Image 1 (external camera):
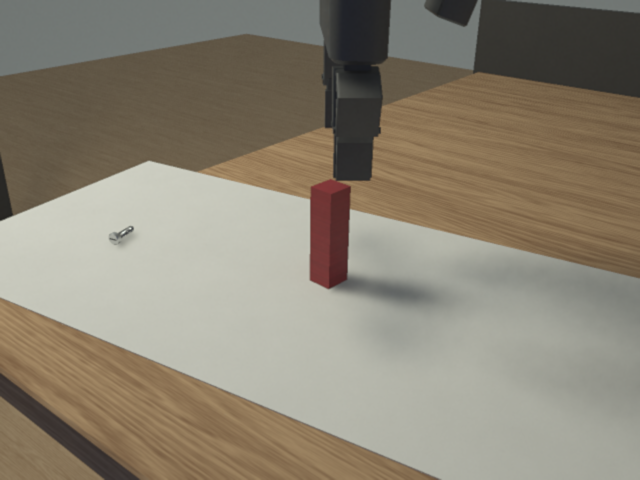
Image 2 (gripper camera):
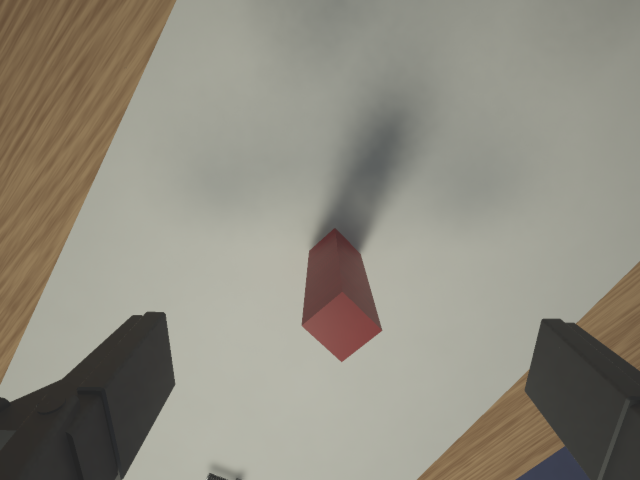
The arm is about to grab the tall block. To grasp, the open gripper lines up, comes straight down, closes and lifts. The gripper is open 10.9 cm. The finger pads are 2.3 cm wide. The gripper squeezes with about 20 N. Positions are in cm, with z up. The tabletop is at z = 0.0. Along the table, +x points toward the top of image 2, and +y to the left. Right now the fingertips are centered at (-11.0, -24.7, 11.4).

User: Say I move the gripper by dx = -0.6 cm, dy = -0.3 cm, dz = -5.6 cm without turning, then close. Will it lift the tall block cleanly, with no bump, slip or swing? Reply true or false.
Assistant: true

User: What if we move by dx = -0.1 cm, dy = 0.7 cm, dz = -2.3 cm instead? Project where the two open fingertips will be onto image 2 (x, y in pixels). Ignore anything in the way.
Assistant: (176, 314) and (475, 319)

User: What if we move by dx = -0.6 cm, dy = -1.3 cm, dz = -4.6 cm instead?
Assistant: (245, 295) and (500, 300)

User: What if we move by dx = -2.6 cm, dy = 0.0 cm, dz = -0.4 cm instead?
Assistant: (186, 406) and (510, 411)

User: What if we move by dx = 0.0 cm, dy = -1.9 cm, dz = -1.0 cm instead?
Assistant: (239, 330) and (570, 336)

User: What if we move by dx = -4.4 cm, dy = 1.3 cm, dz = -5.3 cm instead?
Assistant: (199, 360) and (426, 364)

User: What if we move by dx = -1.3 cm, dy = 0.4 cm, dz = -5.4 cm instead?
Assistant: (212, 302) and (451, 306)

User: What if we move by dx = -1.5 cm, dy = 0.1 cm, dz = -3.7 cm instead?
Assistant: (207, 326) and (472, 330)

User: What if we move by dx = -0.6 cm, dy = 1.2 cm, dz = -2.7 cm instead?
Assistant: (170, 320) and (457, 325)
